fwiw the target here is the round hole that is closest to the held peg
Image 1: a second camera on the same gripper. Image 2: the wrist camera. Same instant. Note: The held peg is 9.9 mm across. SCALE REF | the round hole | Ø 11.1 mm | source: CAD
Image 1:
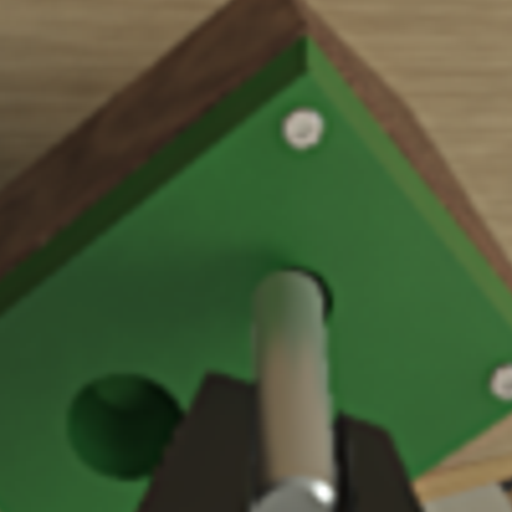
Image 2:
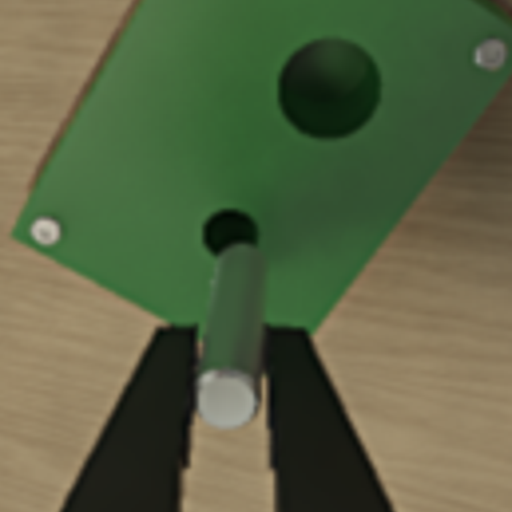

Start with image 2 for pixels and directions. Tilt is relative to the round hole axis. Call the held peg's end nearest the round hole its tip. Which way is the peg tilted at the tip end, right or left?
Right
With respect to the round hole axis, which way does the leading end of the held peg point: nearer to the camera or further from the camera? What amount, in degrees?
Further, 4 degrees
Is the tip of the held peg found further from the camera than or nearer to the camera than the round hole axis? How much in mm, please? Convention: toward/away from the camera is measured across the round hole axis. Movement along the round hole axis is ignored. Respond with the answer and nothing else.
Further, 3.0 mm
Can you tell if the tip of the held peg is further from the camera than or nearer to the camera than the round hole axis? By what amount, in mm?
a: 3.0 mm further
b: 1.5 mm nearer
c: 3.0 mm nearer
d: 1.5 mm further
a
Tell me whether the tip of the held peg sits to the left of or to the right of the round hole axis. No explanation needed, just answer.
Right
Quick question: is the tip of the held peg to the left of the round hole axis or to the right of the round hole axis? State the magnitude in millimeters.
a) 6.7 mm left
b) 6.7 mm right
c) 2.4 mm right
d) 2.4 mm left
c
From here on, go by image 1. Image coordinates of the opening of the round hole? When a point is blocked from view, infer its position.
[295, 302]
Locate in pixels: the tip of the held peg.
[287, 299]
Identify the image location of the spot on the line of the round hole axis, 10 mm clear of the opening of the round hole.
[295, 328]
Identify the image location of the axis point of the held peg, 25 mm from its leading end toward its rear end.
[289, 386]
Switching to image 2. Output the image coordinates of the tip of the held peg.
[242, 267]
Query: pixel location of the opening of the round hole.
[230, 235]
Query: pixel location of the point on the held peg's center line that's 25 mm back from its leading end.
[236, 321]
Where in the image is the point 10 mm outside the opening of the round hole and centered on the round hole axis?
[229, 256]
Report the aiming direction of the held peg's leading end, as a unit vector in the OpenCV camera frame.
[0.04, -0.41, 0.91]
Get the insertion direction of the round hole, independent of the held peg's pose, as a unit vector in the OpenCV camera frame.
[0.01, -0.47, 0.88]
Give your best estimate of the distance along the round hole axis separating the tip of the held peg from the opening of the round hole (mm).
8.2 mm
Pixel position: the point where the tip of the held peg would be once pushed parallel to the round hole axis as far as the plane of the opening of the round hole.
[242, 250]
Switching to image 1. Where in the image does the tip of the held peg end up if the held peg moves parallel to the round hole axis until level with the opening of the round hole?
[287, 278]
